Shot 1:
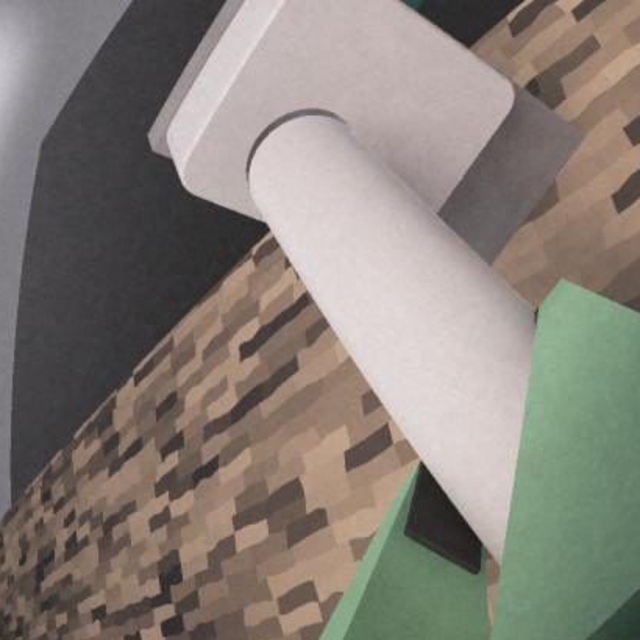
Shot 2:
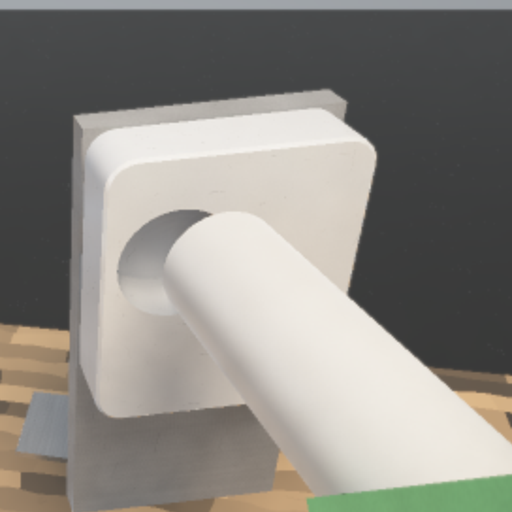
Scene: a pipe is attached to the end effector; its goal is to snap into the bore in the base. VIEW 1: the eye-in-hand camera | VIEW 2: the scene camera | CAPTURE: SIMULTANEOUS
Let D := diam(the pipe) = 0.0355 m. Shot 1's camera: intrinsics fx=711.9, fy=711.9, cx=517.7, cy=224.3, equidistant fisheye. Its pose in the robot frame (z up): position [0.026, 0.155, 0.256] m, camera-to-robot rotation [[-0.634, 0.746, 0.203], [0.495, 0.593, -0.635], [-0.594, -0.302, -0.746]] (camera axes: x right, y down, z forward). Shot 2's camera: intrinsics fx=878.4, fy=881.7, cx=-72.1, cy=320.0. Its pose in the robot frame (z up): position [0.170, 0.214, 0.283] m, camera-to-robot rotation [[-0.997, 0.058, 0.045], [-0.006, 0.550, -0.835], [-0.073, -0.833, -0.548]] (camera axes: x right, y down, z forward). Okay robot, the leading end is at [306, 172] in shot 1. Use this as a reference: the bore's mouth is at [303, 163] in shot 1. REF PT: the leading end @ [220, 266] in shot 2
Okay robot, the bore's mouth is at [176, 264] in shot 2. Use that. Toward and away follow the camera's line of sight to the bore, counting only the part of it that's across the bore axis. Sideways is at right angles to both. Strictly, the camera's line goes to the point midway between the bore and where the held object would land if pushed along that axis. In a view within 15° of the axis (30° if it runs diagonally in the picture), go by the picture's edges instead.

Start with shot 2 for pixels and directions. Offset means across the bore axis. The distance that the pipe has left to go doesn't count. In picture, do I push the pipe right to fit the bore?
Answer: No
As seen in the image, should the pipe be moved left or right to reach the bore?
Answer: Left
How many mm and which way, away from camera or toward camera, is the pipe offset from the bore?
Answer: 6.9 mm toward the camera.
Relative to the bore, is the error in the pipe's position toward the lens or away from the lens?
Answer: Toward the lens
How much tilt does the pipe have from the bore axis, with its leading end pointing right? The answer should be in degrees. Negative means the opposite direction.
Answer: -3
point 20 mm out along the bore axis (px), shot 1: [324, 193]
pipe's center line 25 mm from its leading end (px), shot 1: [337, 211]
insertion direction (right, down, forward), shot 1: [-0.55, -0.52, 0.65]
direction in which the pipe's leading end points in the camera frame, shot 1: [-0.56, -0.47, 0.68]
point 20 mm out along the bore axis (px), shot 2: [197, 296]
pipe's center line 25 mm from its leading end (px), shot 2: [258, 308]
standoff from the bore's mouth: 22.9 mm
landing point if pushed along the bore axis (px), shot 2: [194, 231]
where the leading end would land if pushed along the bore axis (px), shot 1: [283, 138]
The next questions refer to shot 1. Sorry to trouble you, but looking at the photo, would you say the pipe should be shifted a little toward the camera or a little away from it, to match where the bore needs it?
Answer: away
